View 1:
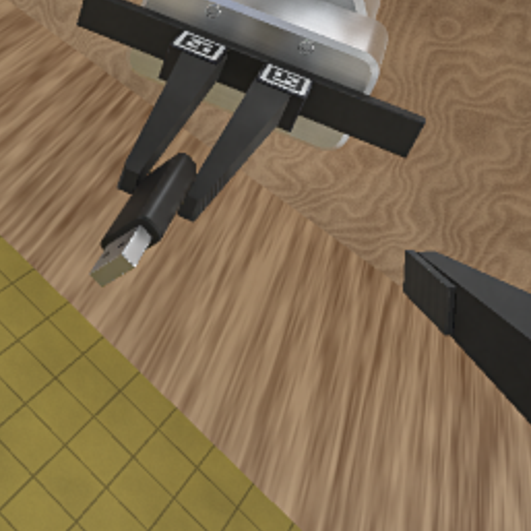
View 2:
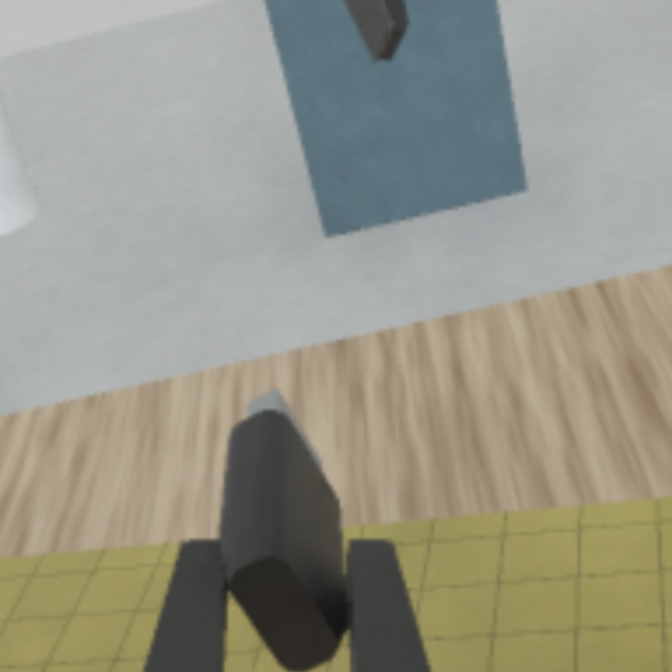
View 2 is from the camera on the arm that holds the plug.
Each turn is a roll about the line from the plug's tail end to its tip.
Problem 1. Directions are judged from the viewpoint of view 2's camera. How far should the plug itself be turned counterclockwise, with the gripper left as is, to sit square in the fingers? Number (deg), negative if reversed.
-29

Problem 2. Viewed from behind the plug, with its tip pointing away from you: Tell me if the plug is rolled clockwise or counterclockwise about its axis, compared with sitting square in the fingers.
Counterclockwise

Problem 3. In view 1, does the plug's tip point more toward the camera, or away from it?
Toward

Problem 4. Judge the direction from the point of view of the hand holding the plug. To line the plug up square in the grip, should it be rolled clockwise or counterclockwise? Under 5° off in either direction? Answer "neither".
Clockwise

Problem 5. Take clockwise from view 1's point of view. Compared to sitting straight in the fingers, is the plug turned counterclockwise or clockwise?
Clockwise
